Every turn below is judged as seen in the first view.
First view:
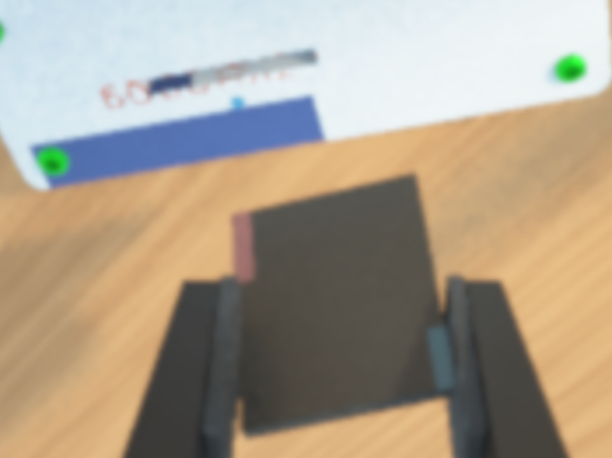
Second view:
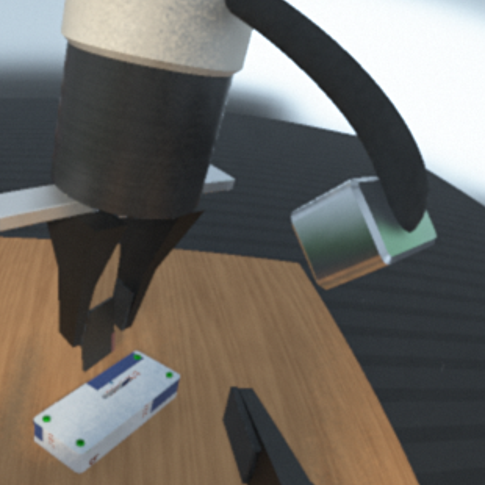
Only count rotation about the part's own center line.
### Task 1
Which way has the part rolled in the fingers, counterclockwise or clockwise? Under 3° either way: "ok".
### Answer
counterclockwise
